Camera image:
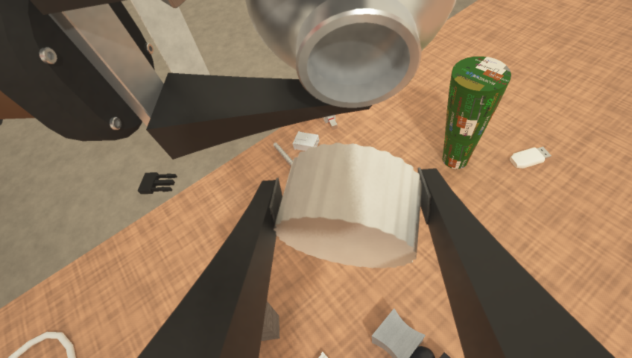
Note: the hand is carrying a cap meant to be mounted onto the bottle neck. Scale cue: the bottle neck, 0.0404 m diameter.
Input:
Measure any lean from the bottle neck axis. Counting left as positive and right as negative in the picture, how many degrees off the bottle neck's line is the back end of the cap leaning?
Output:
13°
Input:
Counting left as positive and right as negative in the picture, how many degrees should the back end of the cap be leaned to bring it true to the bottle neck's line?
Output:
-13°
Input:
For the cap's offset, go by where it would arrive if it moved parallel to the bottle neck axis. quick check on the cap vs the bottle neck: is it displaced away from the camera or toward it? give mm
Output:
away from the camera, 29.9 mm
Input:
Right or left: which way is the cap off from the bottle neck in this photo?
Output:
It's off to the left.
